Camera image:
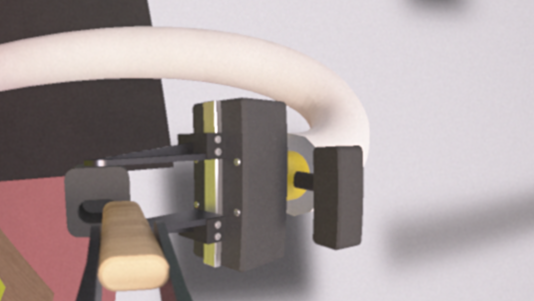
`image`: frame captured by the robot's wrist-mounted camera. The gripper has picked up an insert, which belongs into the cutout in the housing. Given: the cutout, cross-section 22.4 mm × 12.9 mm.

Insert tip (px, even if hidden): (122, 210)
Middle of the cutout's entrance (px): (98, 211)
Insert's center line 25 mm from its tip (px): (124, 221)
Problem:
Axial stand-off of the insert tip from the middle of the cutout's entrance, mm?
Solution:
Unclear when looking along the axis: roughly 0 to 12 mm. A side view would help.
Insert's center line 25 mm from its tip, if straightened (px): (123, 221)
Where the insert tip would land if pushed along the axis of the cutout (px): (122, 210)
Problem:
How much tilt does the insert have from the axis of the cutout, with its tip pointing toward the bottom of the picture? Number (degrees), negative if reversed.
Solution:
0
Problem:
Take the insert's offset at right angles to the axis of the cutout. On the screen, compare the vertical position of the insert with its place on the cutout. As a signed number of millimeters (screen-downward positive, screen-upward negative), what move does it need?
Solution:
+0.9 mm
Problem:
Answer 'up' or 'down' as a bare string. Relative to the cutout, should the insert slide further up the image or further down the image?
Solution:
down
